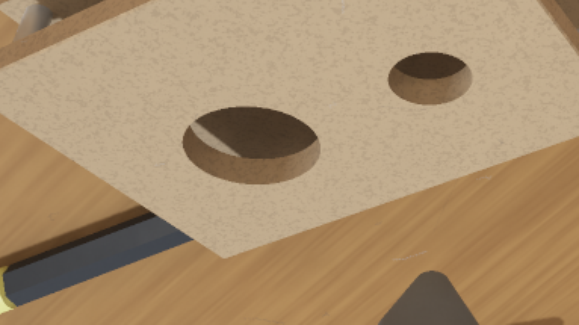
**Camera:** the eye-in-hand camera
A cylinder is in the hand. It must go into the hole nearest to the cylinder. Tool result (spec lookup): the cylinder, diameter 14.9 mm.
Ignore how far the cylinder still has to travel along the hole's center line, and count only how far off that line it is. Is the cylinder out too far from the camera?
No

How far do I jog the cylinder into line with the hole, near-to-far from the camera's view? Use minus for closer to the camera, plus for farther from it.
+4 mm

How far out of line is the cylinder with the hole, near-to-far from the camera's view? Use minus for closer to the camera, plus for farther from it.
-4 mm

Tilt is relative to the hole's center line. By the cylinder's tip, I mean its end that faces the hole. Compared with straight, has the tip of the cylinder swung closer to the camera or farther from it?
farther

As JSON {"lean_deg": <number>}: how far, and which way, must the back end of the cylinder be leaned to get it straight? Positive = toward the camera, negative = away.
{"lean_deg": -10.7}

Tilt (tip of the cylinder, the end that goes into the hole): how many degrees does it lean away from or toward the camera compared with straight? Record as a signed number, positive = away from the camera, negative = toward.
10.7°

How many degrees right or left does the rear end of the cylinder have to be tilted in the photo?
3.2° right.

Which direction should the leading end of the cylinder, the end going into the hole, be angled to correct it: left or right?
left

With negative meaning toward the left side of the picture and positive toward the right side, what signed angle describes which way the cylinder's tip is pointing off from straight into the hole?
+3.2°
